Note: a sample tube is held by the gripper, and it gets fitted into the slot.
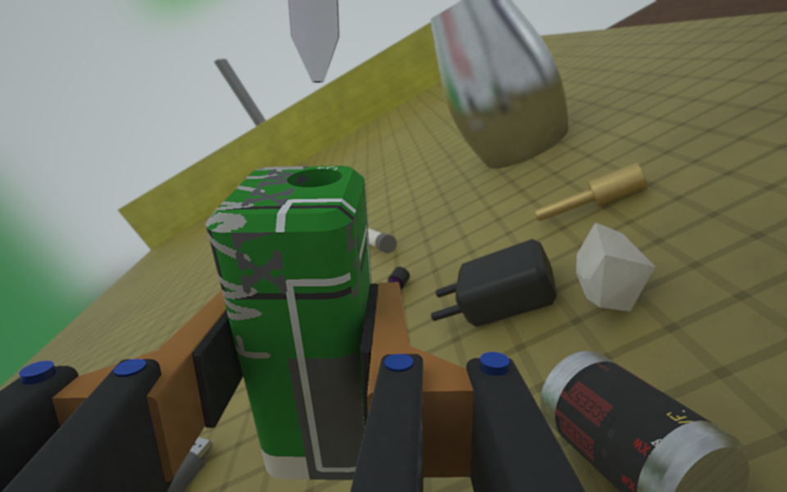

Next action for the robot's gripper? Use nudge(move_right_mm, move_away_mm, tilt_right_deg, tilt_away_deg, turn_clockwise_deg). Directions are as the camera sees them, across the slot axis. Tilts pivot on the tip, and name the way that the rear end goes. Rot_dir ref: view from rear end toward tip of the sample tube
nudge(-2.9, -2.0, -3, -1, 0)
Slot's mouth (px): [314, 177]
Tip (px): [317, 81]
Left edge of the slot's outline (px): [286, 180]
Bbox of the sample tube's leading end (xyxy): [312, 81, 323, 82]
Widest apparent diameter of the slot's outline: 55 px
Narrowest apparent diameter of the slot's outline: 18 px
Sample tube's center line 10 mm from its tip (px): [314, 26]
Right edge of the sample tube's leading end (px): [323, 81]
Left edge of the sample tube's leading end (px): [312, 82]
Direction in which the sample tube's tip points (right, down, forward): [-0.01, 0.90, 0.44]
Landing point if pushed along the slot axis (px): [327, 173]
